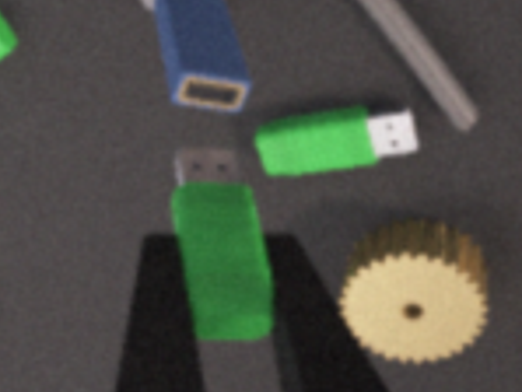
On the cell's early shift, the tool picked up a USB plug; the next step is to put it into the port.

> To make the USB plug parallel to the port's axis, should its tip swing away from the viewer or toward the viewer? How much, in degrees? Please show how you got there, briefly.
If it were straight, the USB plug would be seen about 44° from end-on
It's seen about 44° from end-on
Its tail end leans 44 - 44 = 0°
=> 0°
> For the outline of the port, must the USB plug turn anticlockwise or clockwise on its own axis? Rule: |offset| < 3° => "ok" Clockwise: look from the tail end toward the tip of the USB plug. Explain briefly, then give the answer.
Across its tip, its midline runs from (176, 155) to (231, 157)
Matched to the port, that would run from (177, 152) to (230, 160)
So it's rolled about 9° anticlockwise
=> Clockwise
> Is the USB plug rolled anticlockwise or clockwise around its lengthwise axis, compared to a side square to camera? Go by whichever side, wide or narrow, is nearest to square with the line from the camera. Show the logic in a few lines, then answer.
Across its tip, its midline runs from (176, 155) to (231, 157)
Square to the camera, that would run from (176, 161) to (231, 151)
So it's rolled about 17° clockwise
=> Clockwise
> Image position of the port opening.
(211, 93)
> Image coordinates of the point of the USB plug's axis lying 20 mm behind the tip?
(216, 225)
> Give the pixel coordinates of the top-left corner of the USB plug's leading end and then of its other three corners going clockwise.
(178, 147), (233, 149), (229, 164), (175, 163)
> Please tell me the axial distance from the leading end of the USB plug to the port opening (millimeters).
15.7
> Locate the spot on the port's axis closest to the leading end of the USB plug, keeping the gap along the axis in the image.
(223, 139)
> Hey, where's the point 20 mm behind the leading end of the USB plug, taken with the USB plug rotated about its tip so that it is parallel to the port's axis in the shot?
(218, 225)
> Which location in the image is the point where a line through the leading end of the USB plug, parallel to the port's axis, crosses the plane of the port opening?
(194, 109)
